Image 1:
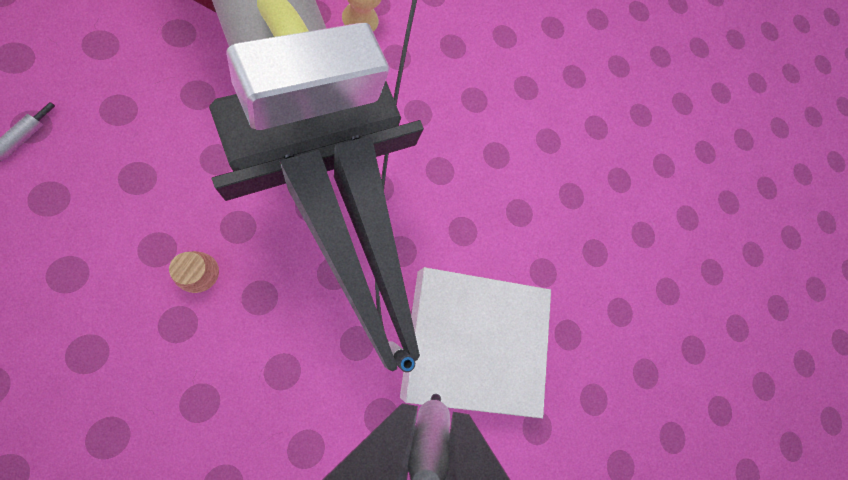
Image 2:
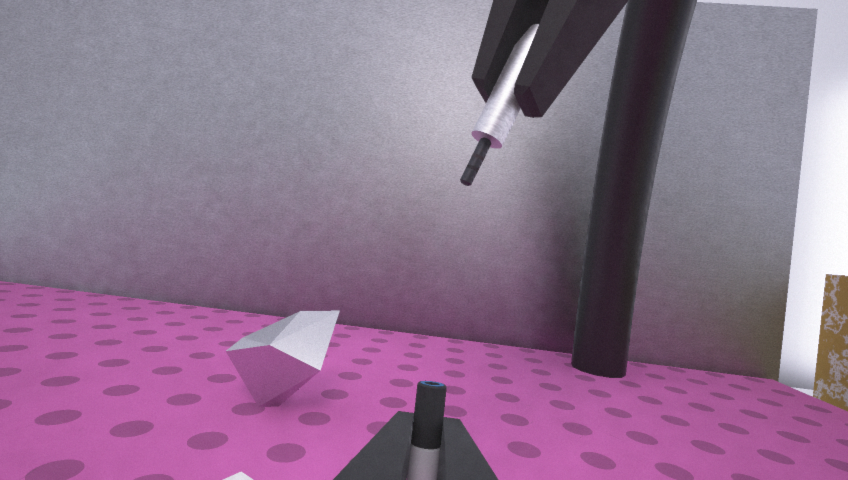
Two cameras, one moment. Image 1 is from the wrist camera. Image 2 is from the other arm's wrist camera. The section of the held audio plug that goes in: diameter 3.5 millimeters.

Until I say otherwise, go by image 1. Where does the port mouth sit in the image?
[407, 364]
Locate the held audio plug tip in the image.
[436, 398]
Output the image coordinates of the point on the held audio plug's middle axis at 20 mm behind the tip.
[433, 424]
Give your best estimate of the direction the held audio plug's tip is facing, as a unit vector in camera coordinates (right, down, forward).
[0.07, 0.01, 1.00]
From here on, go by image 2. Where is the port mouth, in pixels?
[432, 383]
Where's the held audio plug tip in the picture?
[464, 184]
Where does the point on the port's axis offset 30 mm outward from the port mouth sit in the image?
[444, 270]
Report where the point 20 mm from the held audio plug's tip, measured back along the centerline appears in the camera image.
[495, 121]
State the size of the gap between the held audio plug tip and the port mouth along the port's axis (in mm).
54 mm
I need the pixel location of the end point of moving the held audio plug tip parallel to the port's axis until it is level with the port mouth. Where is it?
[443, 386]
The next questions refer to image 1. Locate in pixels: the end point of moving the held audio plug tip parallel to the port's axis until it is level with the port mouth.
[400, 364]
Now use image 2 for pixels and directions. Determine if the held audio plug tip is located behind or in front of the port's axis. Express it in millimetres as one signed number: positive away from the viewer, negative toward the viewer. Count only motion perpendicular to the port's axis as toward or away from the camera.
-1
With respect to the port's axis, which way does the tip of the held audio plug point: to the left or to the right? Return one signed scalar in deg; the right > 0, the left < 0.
-20
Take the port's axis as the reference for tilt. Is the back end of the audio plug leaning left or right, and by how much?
Right, 20°
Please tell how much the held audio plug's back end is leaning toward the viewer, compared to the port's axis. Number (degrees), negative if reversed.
3
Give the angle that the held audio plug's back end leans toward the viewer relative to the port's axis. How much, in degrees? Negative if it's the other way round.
3
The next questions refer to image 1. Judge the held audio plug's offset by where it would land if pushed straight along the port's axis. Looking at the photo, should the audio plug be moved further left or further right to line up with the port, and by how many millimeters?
Further right, 3 mm
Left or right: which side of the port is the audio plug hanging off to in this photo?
left
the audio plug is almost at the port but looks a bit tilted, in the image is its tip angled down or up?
its tip is angled up.
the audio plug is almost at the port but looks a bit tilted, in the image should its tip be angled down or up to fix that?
its tip should be angled down.
